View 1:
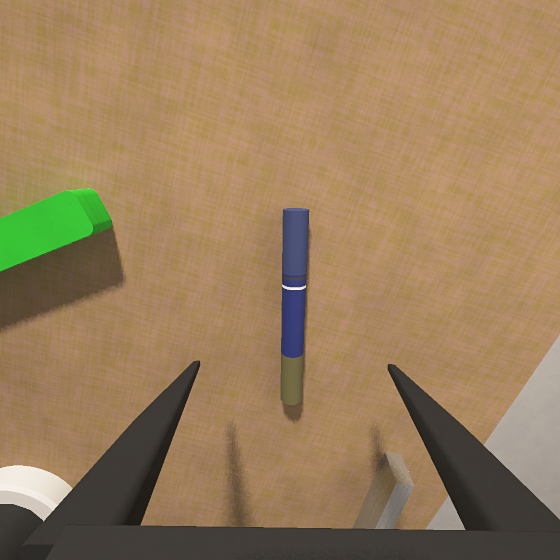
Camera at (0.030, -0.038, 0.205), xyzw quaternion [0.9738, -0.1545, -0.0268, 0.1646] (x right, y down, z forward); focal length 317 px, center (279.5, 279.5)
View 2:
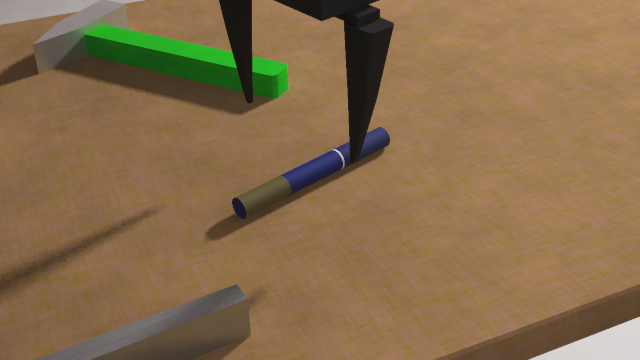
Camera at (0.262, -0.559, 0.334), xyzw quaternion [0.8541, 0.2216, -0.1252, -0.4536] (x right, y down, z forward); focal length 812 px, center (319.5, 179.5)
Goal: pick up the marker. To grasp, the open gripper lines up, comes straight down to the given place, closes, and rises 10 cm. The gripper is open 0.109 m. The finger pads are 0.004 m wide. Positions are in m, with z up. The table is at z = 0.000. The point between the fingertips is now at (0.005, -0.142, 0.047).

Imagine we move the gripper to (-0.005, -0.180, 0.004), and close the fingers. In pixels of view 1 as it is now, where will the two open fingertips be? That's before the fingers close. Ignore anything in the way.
(221, 373) and (366, 376)

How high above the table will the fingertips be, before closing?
0.004 m

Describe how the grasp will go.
It's held firmly, and lifts cleanly.
